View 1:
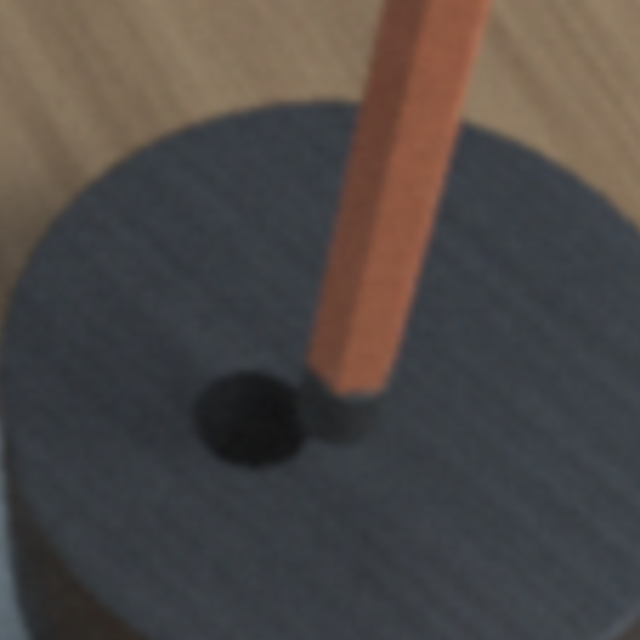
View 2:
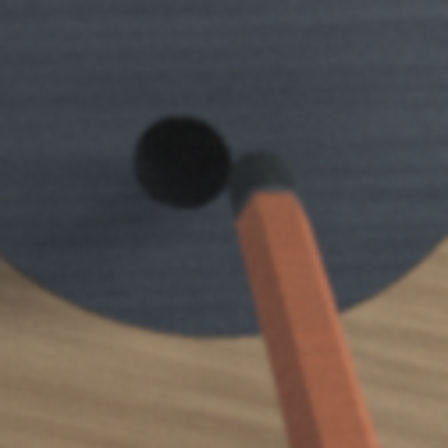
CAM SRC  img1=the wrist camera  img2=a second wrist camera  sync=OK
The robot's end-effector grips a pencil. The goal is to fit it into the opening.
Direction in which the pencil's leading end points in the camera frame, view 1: [-0.24, 0.39, 0.89]
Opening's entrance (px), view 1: [252, 419]
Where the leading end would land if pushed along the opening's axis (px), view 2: [256, 147]

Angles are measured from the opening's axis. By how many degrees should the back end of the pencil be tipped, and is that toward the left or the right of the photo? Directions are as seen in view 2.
4°, toward the left.
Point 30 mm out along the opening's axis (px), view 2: [186, 273]
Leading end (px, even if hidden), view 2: [260, 180]
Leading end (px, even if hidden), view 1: [337, 415]
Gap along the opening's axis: 1.0 cm
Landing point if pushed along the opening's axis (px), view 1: [329, 466]
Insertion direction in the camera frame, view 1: [-0.21, 0.45, 0.87]

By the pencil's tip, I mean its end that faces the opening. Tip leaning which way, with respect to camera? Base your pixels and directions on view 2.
Toward the camera.

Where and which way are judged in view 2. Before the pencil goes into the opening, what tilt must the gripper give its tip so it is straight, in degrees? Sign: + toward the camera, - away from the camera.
-2°
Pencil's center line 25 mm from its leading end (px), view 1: [369, 281]

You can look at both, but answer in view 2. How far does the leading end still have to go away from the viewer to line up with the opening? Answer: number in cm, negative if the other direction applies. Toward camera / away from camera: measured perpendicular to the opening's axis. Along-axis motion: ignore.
0.2

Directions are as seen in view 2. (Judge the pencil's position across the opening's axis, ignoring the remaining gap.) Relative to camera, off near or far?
Near
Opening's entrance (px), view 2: [182, 163]

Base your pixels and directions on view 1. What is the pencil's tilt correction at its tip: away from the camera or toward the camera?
The tip needs 4° toward the camera.

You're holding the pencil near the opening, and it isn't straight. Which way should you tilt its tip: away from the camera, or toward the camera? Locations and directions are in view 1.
toward

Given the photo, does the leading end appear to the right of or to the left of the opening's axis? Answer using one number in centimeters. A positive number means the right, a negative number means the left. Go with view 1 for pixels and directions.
0.8
